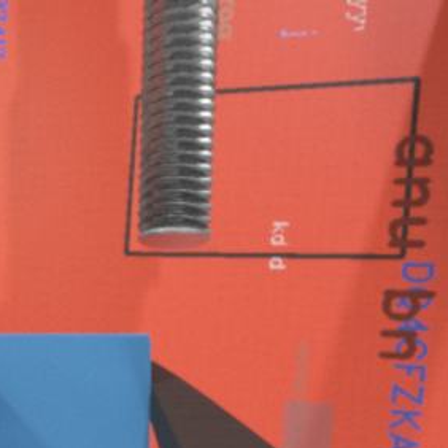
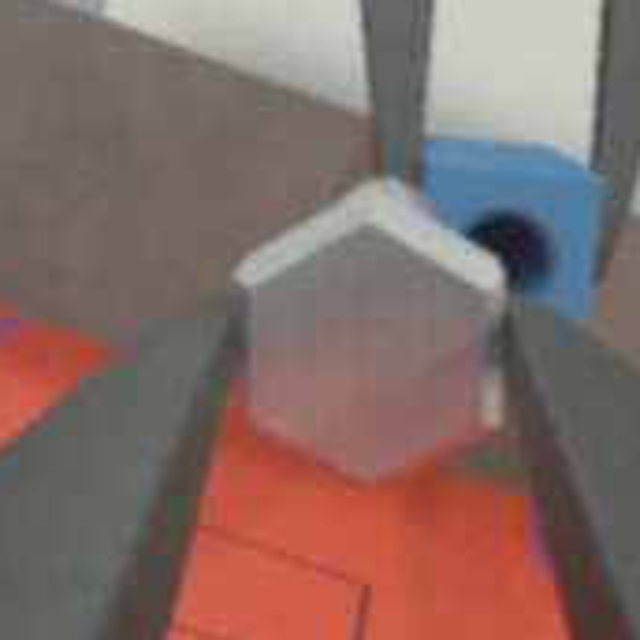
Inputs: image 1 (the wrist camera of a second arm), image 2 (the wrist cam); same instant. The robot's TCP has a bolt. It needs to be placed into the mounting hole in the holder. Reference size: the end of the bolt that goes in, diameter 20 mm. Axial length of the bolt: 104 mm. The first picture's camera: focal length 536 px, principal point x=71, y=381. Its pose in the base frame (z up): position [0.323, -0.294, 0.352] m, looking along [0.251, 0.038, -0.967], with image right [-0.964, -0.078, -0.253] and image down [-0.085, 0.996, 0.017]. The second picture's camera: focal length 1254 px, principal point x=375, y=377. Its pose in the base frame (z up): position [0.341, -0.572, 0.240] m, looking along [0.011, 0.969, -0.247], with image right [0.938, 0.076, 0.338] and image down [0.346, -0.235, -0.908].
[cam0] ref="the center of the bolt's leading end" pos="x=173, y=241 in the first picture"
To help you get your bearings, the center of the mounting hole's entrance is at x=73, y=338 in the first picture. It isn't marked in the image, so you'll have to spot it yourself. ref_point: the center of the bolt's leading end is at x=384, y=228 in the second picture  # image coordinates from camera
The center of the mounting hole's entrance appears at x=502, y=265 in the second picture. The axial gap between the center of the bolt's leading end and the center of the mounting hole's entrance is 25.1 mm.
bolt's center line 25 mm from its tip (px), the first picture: x=176, y=146
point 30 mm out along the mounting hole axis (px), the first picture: x=73, y=231
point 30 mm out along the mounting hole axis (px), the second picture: x=517, y=291
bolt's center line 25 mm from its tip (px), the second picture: x=382, y=248
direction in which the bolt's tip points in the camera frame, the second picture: [0.03, -0.26, 0.97]
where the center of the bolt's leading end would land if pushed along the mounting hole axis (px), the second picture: x=383, y=211
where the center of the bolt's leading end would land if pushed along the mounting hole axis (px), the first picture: x=173, y=336
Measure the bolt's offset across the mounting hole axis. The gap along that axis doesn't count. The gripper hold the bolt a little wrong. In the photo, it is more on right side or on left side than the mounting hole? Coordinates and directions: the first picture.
Right side
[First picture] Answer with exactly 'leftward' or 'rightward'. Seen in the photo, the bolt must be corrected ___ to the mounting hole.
leftward
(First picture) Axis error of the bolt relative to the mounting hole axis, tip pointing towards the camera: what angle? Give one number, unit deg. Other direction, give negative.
0
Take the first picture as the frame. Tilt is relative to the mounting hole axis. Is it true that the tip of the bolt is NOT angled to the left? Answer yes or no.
no
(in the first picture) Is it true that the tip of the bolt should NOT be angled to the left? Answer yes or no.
yes
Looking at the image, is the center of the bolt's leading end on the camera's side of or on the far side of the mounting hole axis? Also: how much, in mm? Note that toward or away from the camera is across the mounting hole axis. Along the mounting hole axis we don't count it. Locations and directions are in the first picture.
7 mm to the camera's side
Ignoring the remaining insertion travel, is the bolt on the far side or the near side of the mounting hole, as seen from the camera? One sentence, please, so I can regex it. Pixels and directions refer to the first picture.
It is on the near side.
